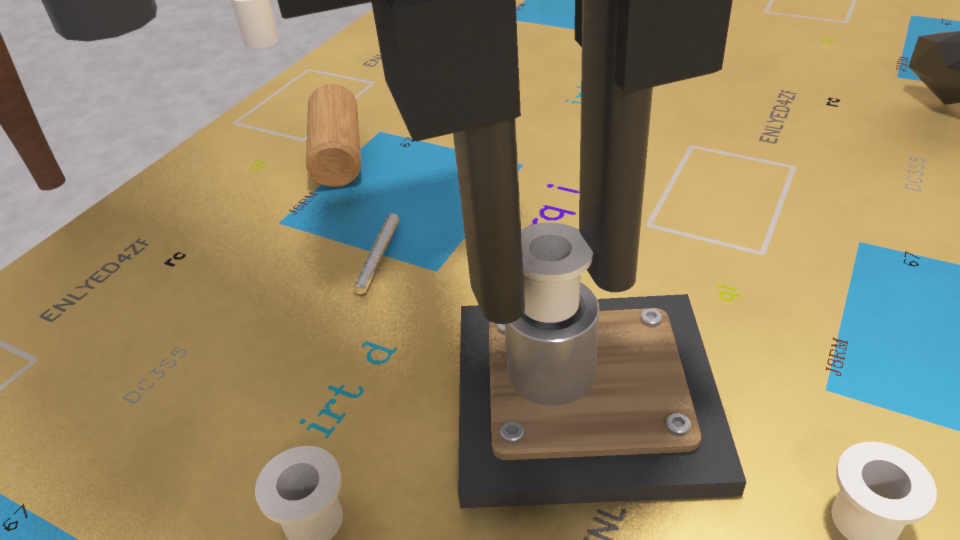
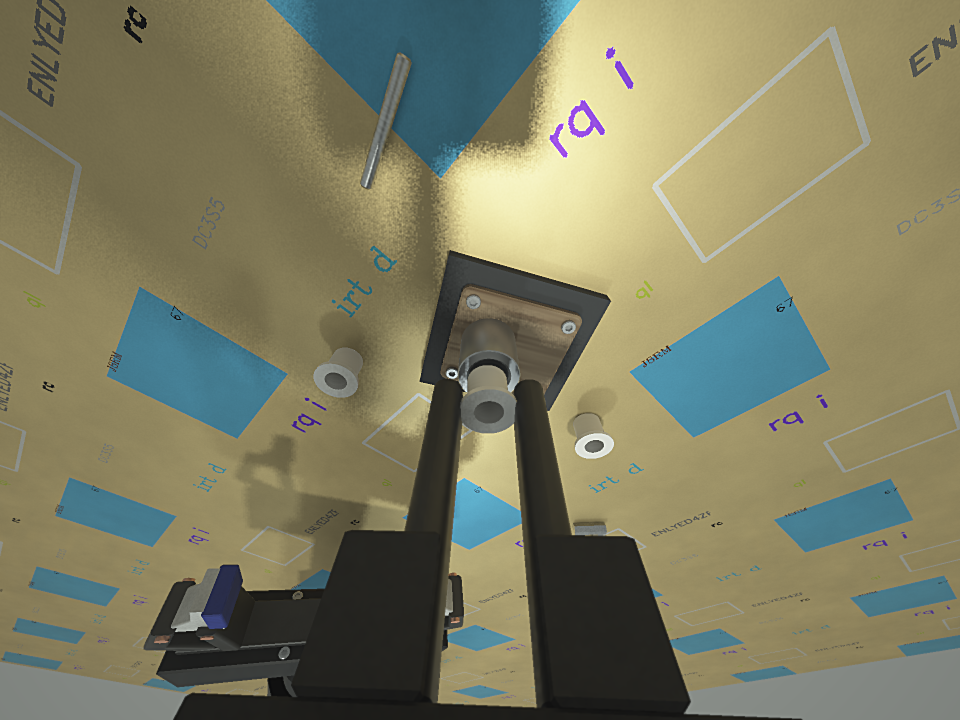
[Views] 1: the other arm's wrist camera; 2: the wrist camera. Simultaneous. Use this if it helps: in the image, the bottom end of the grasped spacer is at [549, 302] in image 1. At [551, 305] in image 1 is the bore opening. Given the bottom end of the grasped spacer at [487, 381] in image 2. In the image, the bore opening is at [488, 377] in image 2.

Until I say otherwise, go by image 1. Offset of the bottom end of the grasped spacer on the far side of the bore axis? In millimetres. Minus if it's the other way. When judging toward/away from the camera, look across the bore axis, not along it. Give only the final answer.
-0.7
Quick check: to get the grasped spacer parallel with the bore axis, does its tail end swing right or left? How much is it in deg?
Left, 1°
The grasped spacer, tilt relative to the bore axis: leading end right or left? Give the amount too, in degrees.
Left, 1°
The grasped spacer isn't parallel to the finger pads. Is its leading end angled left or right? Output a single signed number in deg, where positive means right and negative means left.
-3
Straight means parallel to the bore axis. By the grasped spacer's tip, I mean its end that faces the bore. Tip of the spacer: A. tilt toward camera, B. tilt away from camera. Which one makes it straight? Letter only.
B
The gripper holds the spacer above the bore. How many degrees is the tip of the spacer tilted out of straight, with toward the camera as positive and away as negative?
+2°
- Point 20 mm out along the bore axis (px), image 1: [550, 246]
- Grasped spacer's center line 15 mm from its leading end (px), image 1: [550, 255]
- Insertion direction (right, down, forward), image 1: [0.07, 0.75, 0.66]
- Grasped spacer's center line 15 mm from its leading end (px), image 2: [488, 407]
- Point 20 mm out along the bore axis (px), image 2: [489, 413]
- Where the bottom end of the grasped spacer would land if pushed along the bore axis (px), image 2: [487, 377]
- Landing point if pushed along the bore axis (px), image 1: [549, 307]
